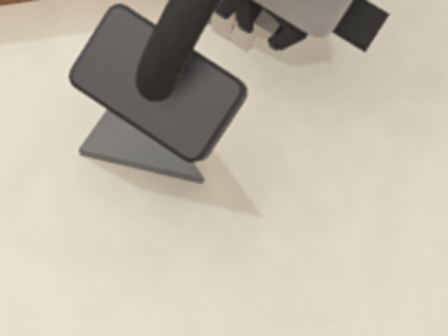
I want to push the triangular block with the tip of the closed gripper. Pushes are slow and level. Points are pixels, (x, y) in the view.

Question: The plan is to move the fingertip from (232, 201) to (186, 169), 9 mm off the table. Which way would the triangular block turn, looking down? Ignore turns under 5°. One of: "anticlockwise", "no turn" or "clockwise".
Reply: no turn
